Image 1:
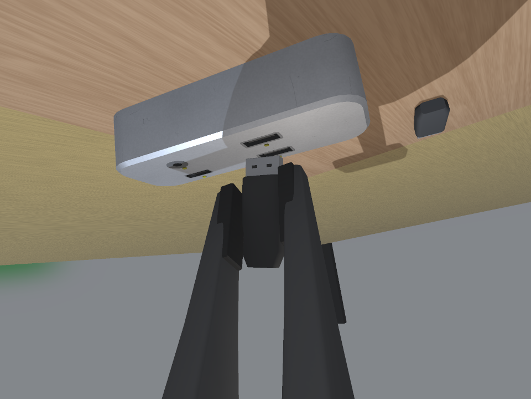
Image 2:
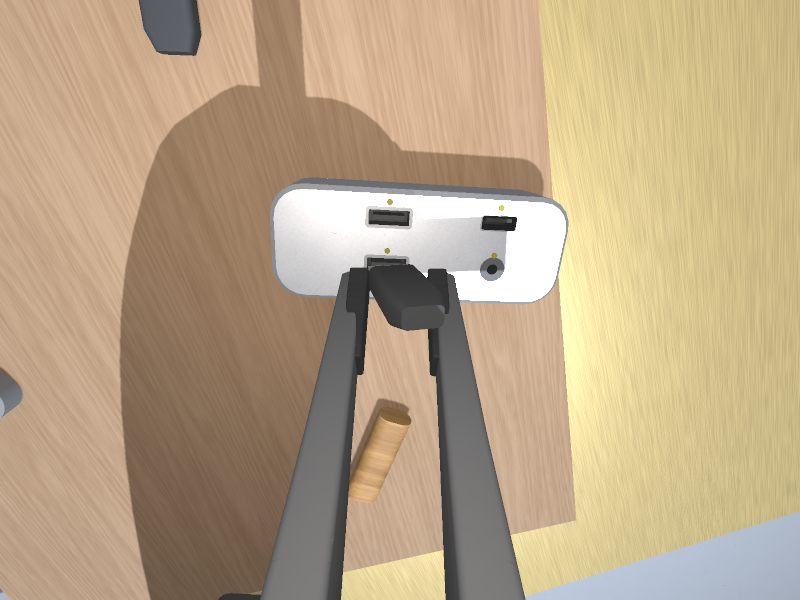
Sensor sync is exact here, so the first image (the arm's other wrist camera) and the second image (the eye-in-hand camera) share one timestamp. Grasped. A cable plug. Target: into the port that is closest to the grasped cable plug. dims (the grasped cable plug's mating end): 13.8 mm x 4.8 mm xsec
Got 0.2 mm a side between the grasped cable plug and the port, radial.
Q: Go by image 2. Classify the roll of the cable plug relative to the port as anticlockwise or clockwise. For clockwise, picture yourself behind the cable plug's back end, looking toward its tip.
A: Anticlockwise
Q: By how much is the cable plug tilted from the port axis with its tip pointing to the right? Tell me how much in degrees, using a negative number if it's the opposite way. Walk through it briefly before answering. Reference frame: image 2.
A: Tip at [387, 271]
30 mm back along its center line: [410, 301]
If it were straight, that would be at [392, 304]
The difference has a component of 19.0 px to the right
At about 3.6 px/mm, that's 19.0 / 3.6 = 5.3 mm
Its back end leans asin(5.3 / 30) = 10° that way, so its tip points to the left
So: -10
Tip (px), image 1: [264, 158]
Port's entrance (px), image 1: [261, 140]
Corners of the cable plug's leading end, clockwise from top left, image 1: [245, 158], [278, 155], [283, 158], [251, 161]
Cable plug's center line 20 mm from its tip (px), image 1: [263, 209]
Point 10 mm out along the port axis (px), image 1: [265, 164]
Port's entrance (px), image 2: [386, 265]
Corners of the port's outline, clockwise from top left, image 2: [367, 257], [406, 259], [405, 272], [366, 271]
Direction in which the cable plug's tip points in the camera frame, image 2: [-0.25, -0.35, 0.91]
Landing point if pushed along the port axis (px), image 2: [386, 265]
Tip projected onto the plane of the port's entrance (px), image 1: [261, 140]
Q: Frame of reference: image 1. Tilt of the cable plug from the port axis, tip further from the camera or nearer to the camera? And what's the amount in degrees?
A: Nearer, 5°
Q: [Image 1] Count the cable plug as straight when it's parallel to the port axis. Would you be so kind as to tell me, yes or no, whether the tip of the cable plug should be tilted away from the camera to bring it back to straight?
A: Yes
